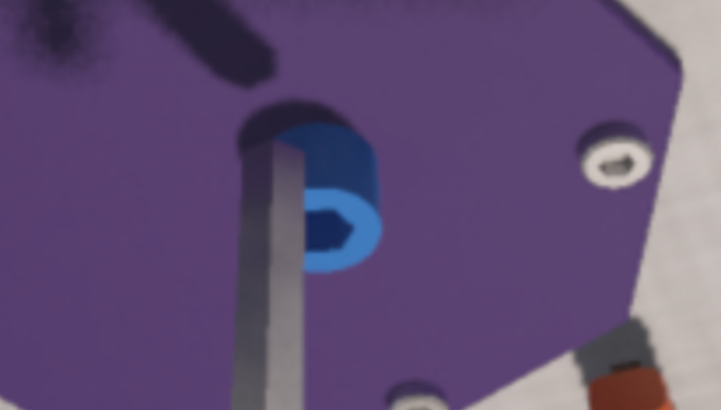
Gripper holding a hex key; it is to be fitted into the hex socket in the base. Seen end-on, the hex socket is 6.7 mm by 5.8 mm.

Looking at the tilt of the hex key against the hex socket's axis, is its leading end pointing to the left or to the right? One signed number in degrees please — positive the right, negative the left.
1

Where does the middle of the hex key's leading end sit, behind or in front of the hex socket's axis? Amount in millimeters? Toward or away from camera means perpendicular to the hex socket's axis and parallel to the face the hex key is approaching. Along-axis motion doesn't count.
In front, 9.6 mm

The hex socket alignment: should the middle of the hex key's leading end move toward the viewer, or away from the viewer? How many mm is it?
Away, 9.6 mm

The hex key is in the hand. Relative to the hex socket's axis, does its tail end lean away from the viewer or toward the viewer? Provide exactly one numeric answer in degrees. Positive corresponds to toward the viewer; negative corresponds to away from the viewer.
0

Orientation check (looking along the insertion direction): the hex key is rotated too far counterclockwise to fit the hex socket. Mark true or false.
True
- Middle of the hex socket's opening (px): [320, 231]
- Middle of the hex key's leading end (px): [273, 161]
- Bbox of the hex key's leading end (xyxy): [242, 137, 304, 184]
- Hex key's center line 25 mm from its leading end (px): [267, 382]
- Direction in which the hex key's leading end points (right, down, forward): [0.05, -0.73, 0.68]
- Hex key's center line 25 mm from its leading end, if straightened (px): [271, 382]
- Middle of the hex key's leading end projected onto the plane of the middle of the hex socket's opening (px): [273, 157]
